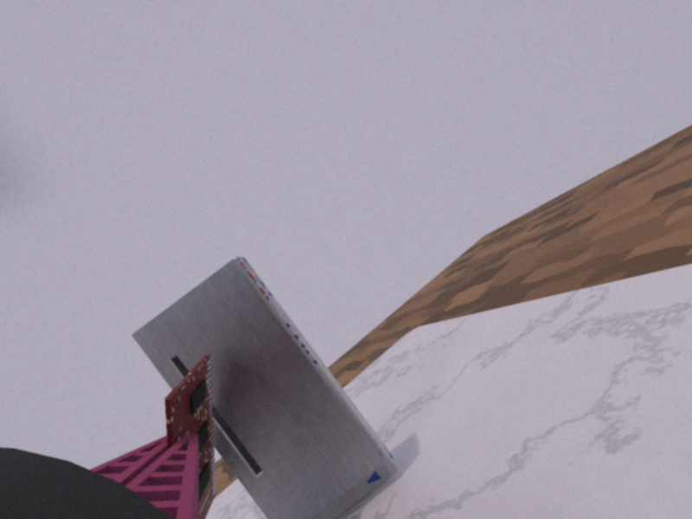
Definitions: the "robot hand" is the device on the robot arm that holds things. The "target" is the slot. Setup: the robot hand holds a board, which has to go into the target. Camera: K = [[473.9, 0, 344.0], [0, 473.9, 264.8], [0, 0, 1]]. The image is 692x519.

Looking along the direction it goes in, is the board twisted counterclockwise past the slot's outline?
No.
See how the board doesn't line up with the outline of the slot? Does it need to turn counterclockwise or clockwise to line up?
counterclockwise
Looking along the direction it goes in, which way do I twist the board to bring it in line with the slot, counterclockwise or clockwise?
Twist it 36° counterclockwise.
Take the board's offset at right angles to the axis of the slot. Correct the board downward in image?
No
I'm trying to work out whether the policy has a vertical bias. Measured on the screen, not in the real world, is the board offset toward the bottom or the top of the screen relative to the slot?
Bottom
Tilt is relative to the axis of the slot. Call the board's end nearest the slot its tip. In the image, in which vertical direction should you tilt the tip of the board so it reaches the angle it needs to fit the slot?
Down
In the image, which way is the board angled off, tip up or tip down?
Tip up
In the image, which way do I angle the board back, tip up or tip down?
Tip down
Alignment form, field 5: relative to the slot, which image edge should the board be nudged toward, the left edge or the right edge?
Right edge
